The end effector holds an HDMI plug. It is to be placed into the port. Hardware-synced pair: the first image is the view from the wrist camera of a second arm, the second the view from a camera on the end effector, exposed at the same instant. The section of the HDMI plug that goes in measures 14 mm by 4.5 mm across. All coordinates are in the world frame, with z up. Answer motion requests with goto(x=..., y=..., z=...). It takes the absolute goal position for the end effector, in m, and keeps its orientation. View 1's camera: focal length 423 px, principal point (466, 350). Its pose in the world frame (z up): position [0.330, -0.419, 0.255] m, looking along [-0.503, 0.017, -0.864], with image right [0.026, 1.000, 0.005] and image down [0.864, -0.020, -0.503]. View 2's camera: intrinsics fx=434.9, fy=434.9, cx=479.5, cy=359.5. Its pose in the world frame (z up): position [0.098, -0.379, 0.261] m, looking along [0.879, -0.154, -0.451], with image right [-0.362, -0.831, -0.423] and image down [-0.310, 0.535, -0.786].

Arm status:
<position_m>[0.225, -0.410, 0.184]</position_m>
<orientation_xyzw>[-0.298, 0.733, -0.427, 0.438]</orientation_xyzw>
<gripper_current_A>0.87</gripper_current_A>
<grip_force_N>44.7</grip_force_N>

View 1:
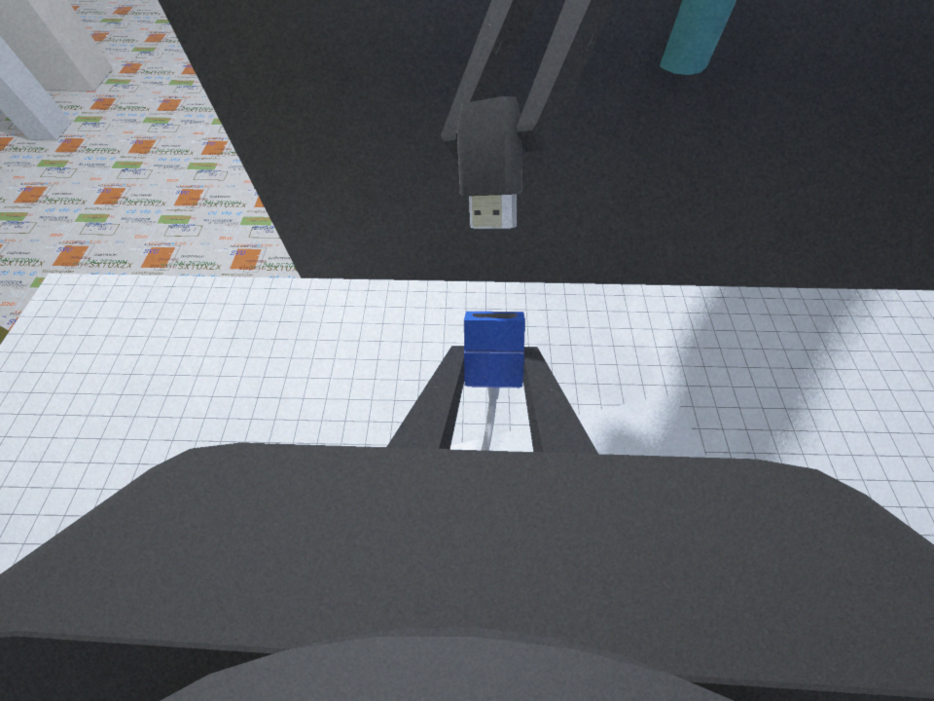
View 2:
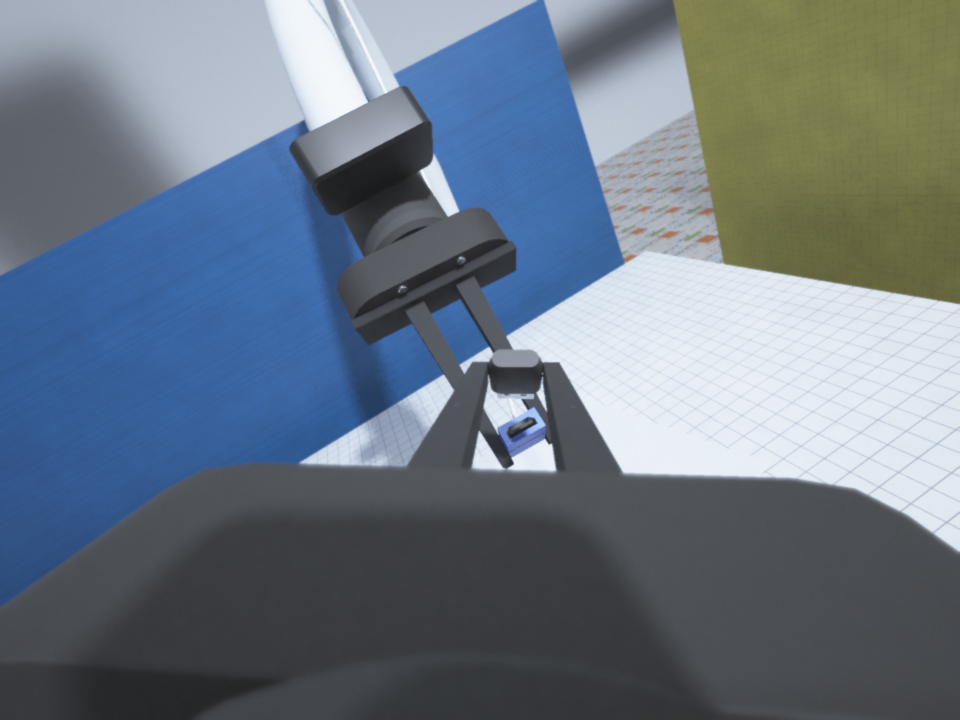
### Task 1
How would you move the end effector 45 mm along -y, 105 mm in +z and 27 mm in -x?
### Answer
goto(x=0.198, y=-0.455, z=0.289)
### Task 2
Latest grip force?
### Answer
44.7 N
